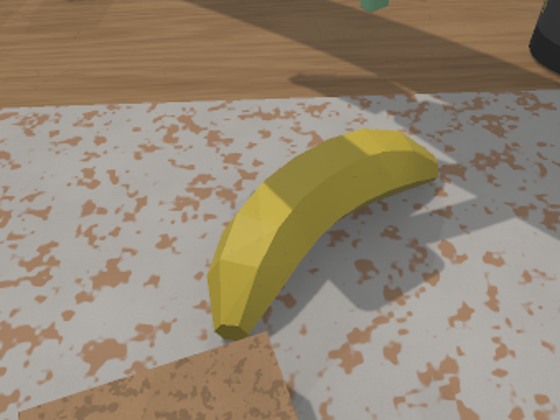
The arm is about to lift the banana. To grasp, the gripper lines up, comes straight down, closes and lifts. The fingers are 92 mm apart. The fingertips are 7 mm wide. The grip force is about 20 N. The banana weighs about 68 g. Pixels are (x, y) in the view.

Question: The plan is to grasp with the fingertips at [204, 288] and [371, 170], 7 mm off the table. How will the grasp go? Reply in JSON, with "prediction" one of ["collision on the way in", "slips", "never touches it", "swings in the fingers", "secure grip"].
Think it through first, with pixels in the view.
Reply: Way in: a finger hits the banana at [370, 130].
Answer: {"prediction": "collision on the way in"}
